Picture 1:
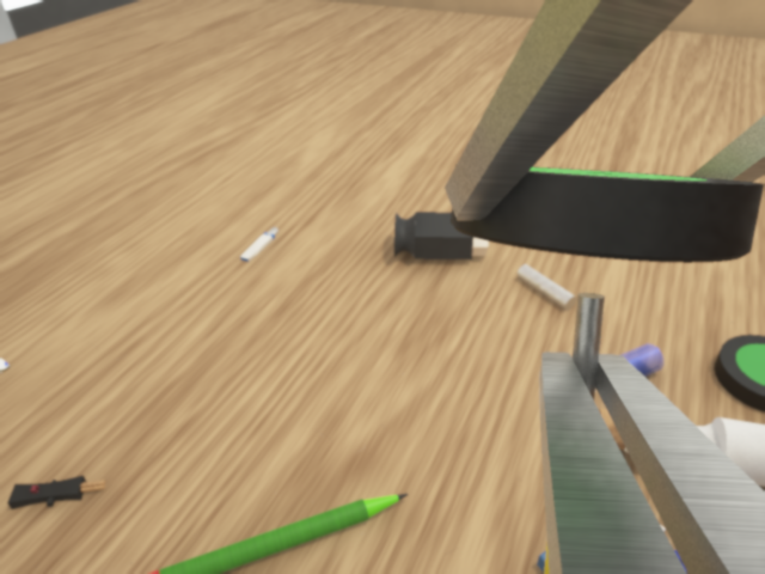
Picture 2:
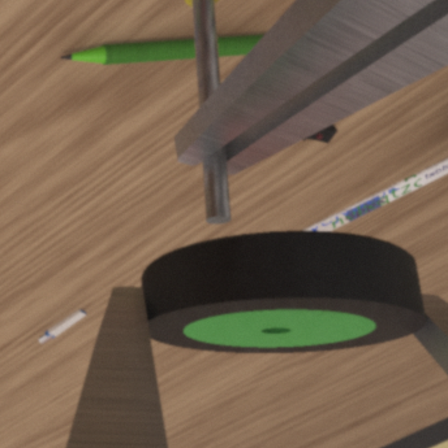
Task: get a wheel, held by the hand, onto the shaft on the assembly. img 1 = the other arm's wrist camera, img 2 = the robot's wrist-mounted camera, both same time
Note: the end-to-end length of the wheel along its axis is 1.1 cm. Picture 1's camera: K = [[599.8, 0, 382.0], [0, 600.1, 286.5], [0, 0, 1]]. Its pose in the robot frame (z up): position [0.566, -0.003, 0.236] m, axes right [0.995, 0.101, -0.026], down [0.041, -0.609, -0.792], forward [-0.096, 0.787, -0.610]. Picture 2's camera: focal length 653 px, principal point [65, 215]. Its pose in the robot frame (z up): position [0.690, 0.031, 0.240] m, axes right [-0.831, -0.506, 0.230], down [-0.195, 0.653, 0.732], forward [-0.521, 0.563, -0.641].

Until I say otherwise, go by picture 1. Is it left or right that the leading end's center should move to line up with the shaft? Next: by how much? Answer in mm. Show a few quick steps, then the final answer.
Leading end at [589, 236], shaft at [591, 295]
Gap along the axis ≈ 12.4 mm
Pushed straight on, it lands at [583, 305]
Its miss has a component of 7.0 px left
Scale that way ≈ 5.68 px/mm
Offset = 7.0 / 5.68 = 1.2 mm
Final answer: 1.2 mm right
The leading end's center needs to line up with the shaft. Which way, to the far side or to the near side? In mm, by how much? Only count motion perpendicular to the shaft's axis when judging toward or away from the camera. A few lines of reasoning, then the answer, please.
Picture 1: leading end at [589, 236], shaft at [591, 295]
Picture 2: leading end at [271, 273], shaft at [218, 220]
Let g be the gap along the axis, d the offset away from picture 1's camera, and s the offset to the right in picture 1
s ≈ -1.2 mm
In picture 1 it looks 10.2 mm out along the axis: 0.98 g + 0.2 d = 10.2
In picture 2 it looks 8.9 mm across the axis (right is positive): -0.88 d - 0.48 s = 8.9
Solving: g = 12.3 mm, d = -9.5 mm
Final answer: 9.5 mm to the far side
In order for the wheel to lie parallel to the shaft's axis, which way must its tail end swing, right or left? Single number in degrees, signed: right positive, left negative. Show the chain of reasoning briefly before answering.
Leading end at [589, 236]
10 mm back along its center line: [597, 178]
If it were straight, that would be at [595, 178]
The difference has a component of 2.3 px right
At about 6.18 px/mm, that's 2.3 / 6.18 = 0.4 mm
Its tail end leans asin(0.4 / 10) = 2° that way, so its leading end points left
Final answer: -2
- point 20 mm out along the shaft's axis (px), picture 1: [601, 190]
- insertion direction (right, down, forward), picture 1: [-0.02, 0.98, 0.21]
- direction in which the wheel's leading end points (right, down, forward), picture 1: [-0.05, 0.97, 0.23]
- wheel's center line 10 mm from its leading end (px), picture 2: [275, 325]
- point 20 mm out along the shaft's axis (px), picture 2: [225, 318]
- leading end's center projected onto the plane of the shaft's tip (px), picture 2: [265, 211]
